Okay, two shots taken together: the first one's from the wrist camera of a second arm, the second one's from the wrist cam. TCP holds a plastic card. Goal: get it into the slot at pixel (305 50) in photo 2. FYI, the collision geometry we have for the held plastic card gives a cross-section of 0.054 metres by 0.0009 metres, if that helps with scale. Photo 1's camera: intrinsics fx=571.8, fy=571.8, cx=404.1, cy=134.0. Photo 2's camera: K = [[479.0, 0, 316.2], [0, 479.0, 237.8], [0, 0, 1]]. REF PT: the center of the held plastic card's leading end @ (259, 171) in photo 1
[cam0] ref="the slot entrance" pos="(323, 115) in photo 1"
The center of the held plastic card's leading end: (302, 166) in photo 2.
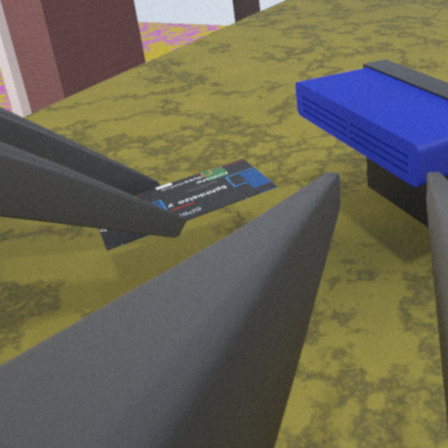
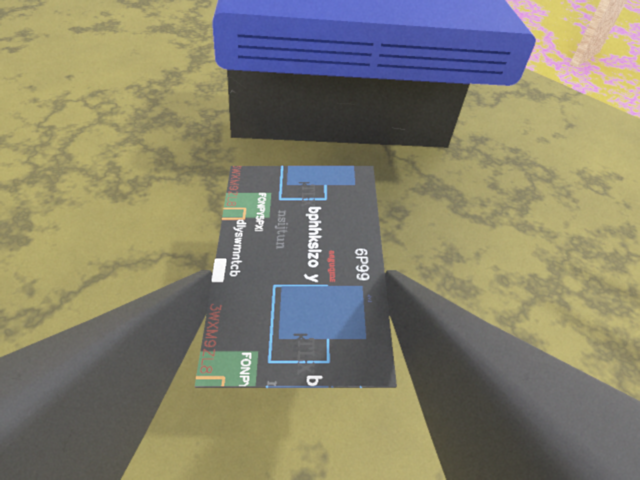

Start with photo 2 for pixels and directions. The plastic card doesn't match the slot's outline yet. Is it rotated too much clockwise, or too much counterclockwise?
It's rotated too much counterclockwise.

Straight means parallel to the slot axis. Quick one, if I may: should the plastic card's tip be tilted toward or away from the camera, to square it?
Away

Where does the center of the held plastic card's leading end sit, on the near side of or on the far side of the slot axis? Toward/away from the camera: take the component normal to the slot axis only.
far side

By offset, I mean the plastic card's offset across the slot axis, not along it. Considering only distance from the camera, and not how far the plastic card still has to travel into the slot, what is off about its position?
It is too far from the camera

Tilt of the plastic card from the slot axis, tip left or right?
right
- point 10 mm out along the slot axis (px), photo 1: (309, 119)
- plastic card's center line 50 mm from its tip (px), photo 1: (171, 203)
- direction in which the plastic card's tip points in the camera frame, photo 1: [0.82, -0.30, 0.49]
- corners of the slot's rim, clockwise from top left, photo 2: (240, 45), (369, 53), (368, 56), (240, 48)
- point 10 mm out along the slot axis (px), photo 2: (306, 62)
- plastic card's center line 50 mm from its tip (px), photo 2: (298, 275)
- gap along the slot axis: 43.8 mm
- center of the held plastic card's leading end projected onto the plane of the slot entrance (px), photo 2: (300, 104)
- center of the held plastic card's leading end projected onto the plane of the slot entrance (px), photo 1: (325, 152)

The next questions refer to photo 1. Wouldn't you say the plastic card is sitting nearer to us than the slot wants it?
No

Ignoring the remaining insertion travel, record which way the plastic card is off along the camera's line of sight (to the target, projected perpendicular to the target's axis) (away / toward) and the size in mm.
Away, 11.1 mm
